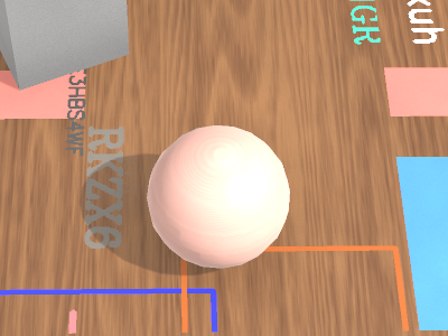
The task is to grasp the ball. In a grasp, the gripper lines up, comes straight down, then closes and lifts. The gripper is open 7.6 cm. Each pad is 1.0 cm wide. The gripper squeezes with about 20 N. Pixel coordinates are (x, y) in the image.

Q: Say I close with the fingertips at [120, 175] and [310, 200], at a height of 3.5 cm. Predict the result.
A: It's held firmly, and lifts cleanly.
